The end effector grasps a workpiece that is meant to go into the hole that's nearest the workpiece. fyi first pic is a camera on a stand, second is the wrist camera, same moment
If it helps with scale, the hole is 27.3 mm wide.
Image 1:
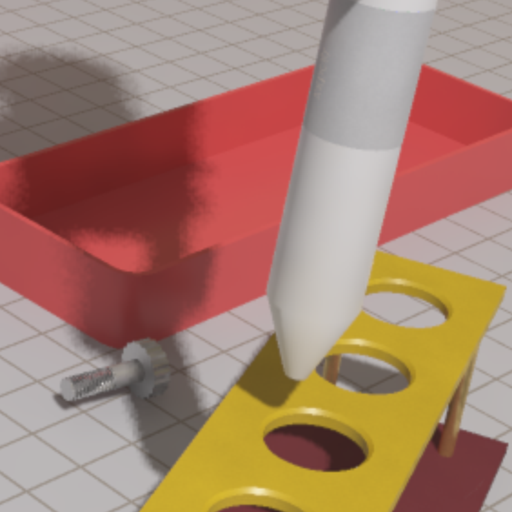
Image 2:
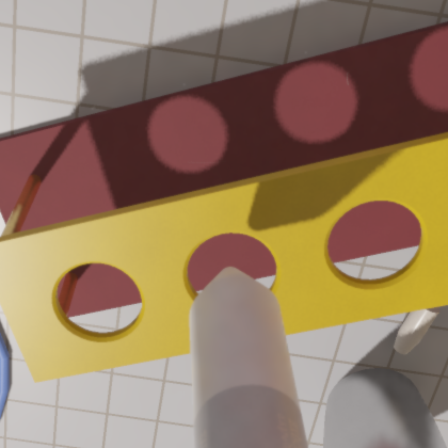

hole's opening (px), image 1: [316, 438]
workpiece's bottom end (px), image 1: [296, 374]
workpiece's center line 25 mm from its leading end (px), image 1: [316, 286]
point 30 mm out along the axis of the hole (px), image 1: [336, 337]
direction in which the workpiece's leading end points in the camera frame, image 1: [-0.14, 0.87, 0.47]
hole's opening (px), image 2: [231, 275]
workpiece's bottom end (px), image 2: [229, 276]
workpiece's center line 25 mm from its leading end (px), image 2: [235, 324]
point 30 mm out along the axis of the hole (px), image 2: [231, 329]
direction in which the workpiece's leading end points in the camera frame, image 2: [0.01, -0.61, 0.79]
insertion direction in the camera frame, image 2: [0.08, -0.60, 0.80]
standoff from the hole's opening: 15.9 mm
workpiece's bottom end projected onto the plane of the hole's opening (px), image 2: [230, 249]
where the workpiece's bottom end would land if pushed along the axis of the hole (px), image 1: [286, 426]

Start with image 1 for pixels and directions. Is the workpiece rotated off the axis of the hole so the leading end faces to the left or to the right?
left

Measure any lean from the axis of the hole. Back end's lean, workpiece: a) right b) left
a

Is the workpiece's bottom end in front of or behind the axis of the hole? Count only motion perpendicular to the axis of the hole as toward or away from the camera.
behind

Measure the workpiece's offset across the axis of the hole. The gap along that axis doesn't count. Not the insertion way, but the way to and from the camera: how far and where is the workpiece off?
3.2 mm too far from the camera

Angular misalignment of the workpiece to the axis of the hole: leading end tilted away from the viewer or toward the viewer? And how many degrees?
3.0° toward

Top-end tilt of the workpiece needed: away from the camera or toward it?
The top end needs tilting 3.0° toward the camera.

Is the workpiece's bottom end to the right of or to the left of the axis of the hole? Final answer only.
left

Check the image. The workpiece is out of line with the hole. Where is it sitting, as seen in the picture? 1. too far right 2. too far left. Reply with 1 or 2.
2
